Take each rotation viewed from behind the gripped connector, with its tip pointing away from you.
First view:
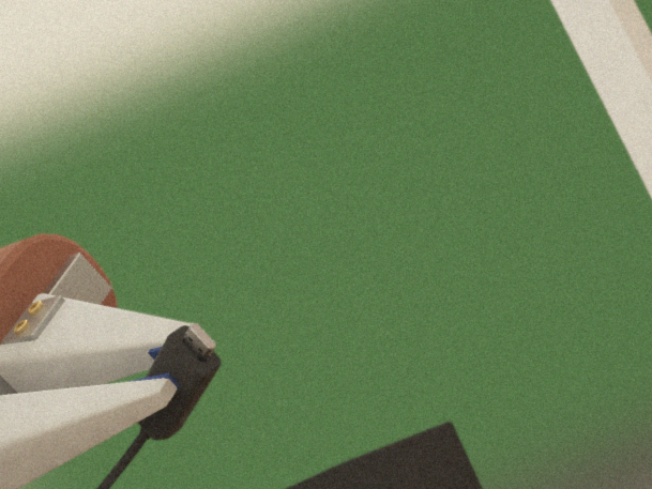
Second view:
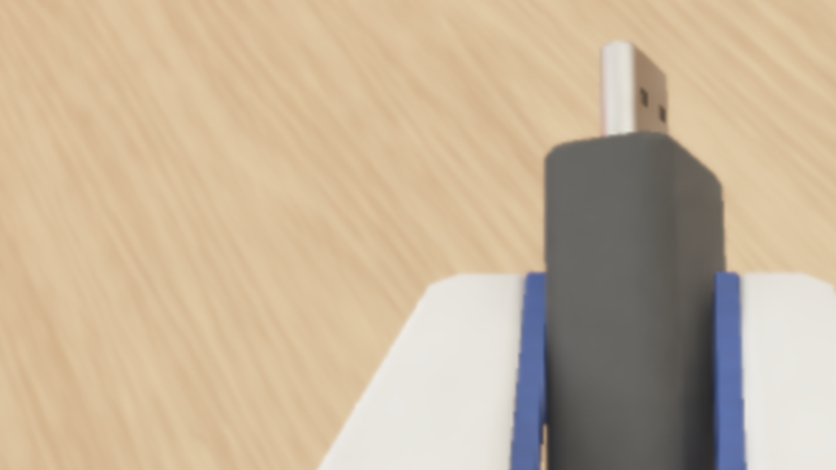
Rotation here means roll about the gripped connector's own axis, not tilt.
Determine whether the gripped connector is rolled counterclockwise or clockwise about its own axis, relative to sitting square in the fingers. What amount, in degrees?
19.4 degrees counterclockwise
